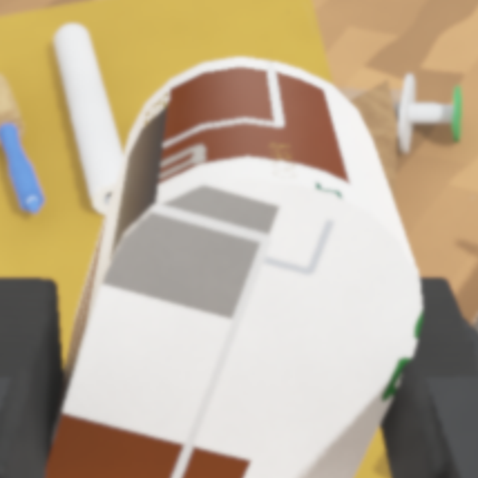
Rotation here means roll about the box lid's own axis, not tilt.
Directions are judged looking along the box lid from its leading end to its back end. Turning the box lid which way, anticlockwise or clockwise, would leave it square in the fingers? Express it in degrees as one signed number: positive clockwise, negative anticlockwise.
17
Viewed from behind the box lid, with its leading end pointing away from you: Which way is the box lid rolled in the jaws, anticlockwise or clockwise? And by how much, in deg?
clockwise, 17 deg
